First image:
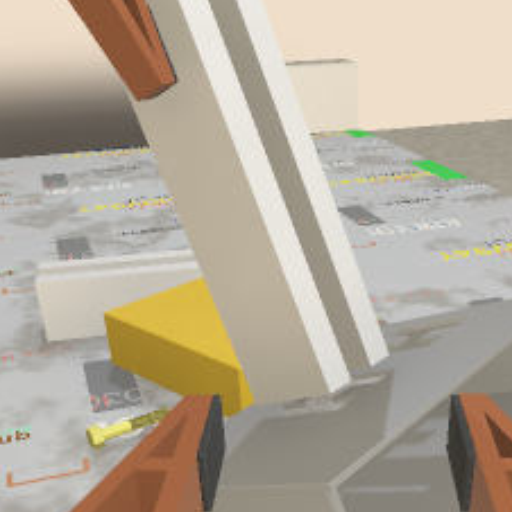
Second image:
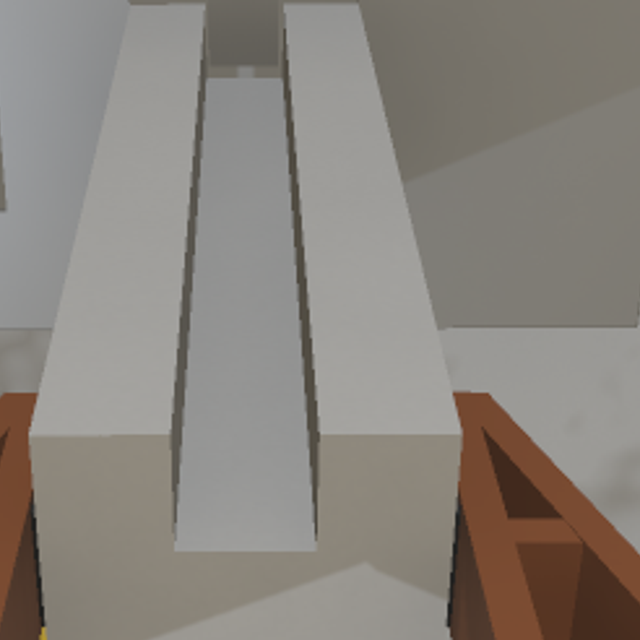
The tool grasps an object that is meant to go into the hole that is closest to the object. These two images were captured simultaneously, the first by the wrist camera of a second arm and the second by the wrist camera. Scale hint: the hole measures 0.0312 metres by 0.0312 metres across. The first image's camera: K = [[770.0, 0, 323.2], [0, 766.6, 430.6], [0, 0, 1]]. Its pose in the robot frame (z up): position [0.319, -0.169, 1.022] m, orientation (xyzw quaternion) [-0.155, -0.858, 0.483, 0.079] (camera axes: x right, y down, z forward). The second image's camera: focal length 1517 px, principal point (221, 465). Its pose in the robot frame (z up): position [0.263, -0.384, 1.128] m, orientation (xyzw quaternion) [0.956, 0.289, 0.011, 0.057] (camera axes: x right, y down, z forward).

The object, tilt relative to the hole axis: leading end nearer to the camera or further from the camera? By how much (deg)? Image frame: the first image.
1.2 deg nearer
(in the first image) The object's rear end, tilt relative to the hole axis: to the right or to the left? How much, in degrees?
1.0 deg left
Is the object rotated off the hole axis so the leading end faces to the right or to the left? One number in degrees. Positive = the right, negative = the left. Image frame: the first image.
1.0
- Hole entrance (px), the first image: (328, 393)
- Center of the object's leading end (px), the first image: (323, 380)
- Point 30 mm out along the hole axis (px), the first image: (294, 300)
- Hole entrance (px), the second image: (243, 105)
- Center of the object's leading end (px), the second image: (244, 114)
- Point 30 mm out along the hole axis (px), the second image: (244, 177)
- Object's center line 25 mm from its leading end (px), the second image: (244, 180)
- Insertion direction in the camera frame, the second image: [0.01, -0.50, 0.86]
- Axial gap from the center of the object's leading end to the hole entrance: 4.4 mm
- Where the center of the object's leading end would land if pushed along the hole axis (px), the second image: (244, 105)
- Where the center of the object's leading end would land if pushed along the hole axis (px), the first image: (328, 393)
